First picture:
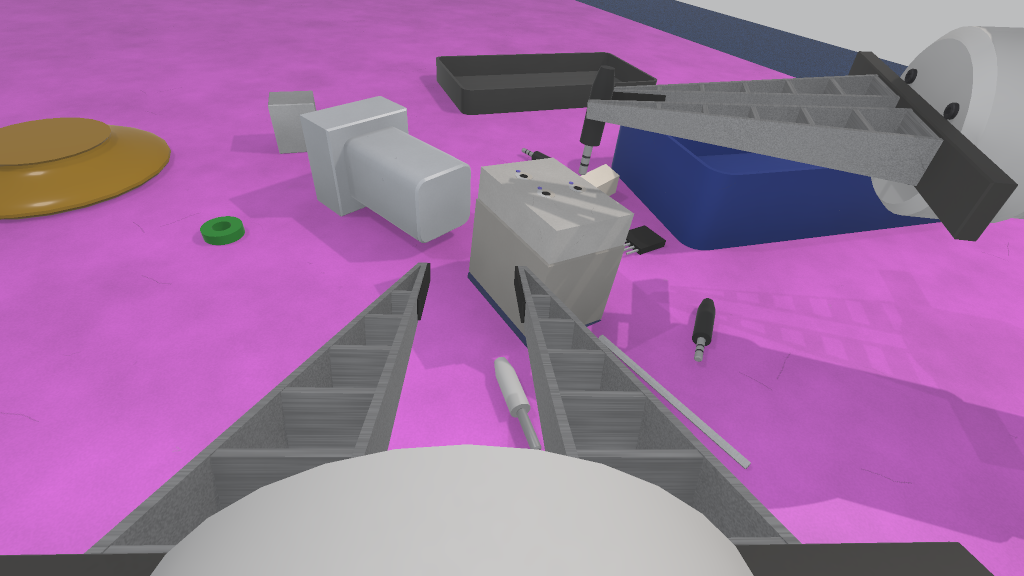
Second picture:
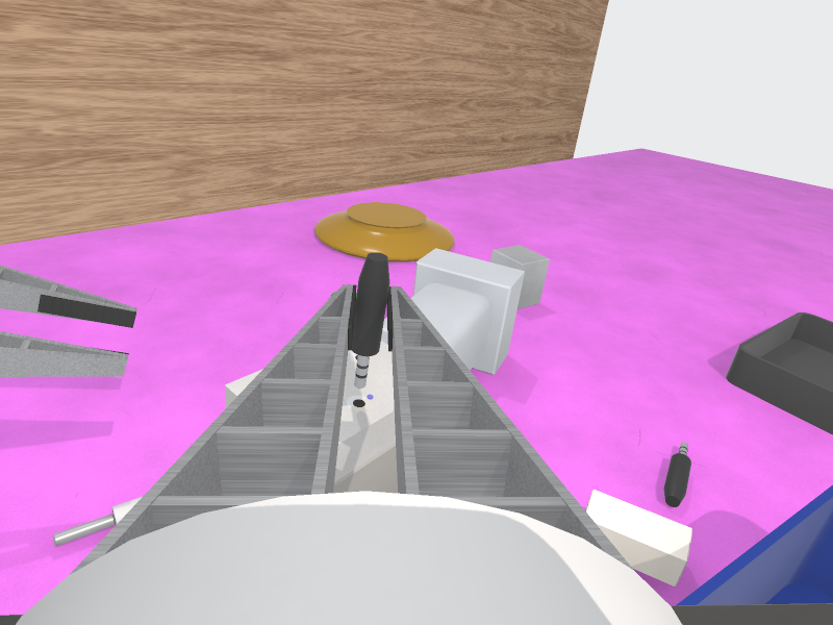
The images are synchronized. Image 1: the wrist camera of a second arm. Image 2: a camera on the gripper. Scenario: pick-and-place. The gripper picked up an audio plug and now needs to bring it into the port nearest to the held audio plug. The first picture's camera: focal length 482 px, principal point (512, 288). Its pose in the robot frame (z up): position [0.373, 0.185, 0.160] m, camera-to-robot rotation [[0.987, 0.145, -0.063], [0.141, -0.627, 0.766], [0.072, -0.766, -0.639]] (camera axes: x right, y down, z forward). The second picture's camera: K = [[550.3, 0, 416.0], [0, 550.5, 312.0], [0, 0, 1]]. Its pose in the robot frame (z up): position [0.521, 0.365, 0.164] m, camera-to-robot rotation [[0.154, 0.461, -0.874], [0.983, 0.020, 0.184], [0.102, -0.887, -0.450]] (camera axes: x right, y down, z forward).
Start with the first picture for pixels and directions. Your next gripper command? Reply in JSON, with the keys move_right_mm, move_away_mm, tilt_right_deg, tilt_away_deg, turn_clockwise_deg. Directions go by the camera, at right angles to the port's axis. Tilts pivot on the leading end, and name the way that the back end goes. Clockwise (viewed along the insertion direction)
{"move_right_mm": -0.4, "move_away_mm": 0.5, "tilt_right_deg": 0, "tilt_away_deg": 0, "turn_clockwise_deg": 0}
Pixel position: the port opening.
(577, 188)
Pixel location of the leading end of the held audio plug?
(582, 173)
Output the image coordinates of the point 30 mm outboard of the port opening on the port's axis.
(593, 120)
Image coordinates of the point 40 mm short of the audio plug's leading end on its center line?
(605, 76)
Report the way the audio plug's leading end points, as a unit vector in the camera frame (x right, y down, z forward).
[-0.14, 0.79, 0.60]
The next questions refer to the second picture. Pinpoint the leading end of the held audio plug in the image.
(359, 386)
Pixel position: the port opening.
(359, 403)
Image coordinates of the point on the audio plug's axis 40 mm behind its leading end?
(376, 267)
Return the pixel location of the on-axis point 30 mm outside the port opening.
(370, 321)
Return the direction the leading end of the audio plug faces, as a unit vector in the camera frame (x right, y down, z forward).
[-0.16, 0.86, 0.49]
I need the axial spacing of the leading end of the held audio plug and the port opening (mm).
7.1 mm
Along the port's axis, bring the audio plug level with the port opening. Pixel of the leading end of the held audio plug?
(357, 404)
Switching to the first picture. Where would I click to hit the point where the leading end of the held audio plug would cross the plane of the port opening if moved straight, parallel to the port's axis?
(578, 188)
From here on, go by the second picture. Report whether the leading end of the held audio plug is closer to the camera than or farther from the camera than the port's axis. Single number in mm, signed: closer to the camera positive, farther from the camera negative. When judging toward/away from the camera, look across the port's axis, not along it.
0.5
